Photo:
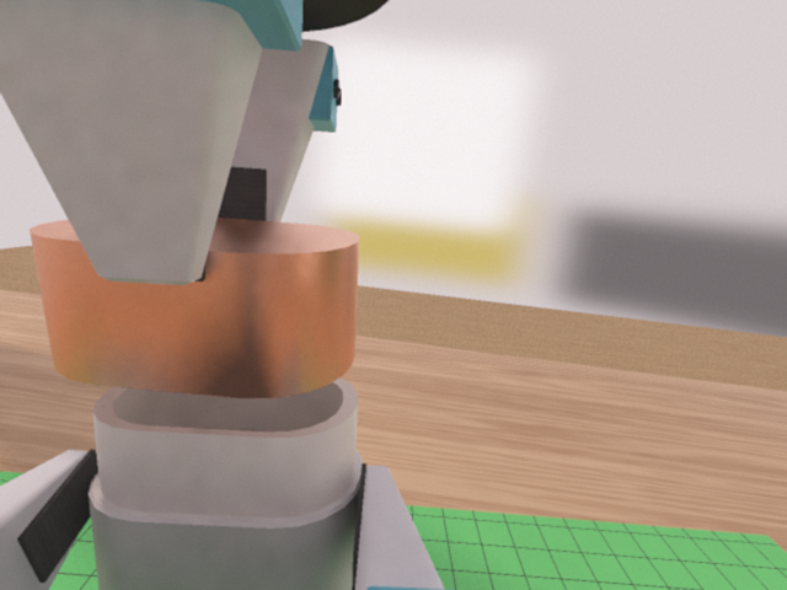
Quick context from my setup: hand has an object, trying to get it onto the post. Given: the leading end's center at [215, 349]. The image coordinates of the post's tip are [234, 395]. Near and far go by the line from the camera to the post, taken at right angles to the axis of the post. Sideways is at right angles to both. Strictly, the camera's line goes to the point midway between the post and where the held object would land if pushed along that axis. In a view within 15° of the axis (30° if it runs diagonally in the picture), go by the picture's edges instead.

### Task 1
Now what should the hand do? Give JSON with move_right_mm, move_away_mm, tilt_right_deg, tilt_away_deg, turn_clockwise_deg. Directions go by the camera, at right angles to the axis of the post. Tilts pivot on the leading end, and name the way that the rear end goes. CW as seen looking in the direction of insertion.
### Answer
{"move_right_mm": 3.6, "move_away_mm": -0.1, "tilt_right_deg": 1, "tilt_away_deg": 4, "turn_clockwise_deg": -4}
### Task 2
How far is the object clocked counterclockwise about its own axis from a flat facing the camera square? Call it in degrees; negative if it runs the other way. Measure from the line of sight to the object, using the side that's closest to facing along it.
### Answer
-27
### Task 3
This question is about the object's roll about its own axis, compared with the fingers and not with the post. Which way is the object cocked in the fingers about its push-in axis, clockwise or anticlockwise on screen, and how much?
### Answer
clockwise, 7°
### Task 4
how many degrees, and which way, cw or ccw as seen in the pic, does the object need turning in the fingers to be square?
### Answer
7° ccw
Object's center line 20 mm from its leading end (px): [210, 258]
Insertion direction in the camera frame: [-0.06, 0.97, 0.22]
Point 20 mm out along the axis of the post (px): [232, 309]
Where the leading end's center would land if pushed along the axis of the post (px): [217, 397]
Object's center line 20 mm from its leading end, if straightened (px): [212, 257]
